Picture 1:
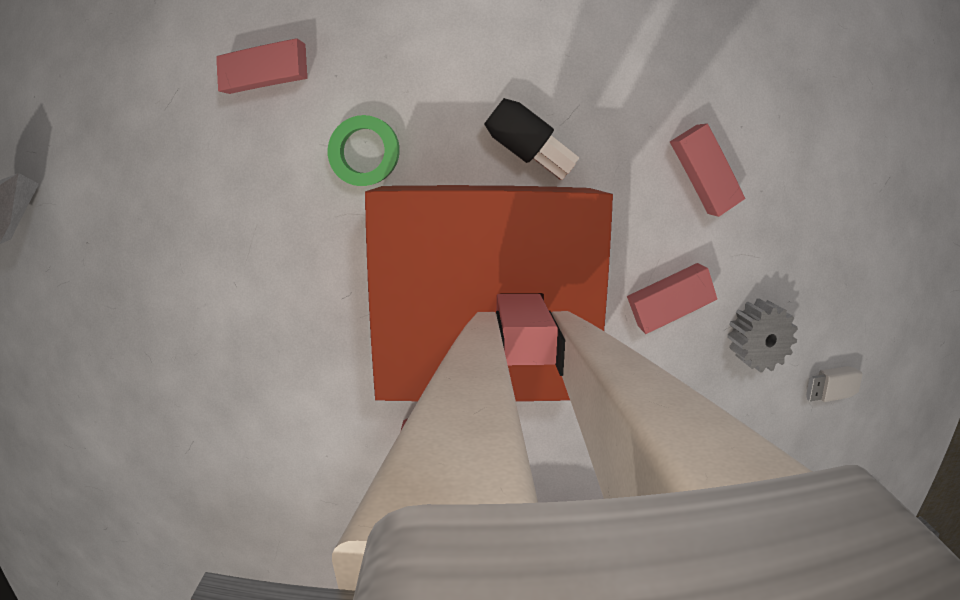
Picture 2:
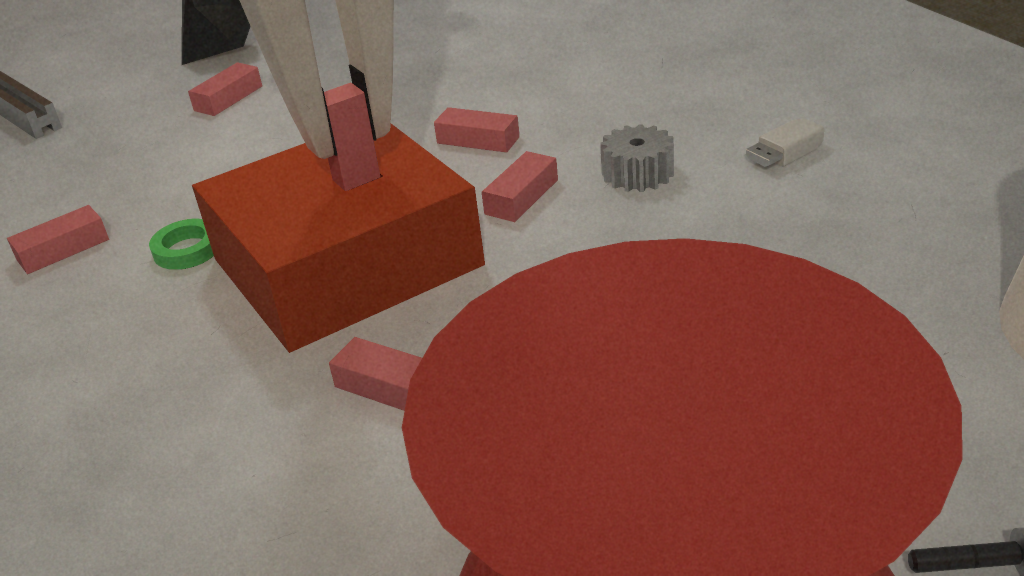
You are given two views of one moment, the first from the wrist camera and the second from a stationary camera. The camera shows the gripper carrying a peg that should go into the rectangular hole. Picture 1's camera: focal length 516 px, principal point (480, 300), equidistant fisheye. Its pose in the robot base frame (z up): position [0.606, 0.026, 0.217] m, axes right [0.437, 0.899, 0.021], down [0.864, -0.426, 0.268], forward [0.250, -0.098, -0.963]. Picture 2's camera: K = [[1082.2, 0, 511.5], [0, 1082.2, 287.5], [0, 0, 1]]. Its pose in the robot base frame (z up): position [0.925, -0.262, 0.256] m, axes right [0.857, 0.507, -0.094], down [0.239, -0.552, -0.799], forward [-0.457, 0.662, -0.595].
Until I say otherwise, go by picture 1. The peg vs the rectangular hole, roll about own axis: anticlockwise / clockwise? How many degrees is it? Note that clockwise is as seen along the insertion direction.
0°
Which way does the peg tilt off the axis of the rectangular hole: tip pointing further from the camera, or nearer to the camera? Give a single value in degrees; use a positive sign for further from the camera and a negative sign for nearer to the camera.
0
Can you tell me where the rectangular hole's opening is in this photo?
(521, 309)
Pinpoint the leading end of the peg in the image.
(518, 310)
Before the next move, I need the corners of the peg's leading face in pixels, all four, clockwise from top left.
(496, 294), (540, 293), (539, 325), (496, 325)
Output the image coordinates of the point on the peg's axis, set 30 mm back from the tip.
(527, 337)
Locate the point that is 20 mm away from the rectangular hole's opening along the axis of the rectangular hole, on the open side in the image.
(527, 326)
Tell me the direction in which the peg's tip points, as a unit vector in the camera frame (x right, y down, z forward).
[-0.02, -0.27, 0.96]
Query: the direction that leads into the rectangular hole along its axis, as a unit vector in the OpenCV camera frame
[-0.02, -0.27, 0.96]
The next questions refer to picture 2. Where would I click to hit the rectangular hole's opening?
(358, 177)
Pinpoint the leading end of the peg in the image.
(356, 178)
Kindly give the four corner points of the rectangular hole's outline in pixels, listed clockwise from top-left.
(333, 178), (369, 164), (383, 176), (347, 190)
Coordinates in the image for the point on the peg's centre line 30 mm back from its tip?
(342, 111)
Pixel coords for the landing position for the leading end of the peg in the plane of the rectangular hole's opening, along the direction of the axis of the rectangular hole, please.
(356, 178)
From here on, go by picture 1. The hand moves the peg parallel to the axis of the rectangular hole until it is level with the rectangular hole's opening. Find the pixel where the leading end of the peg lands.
(518, 309)
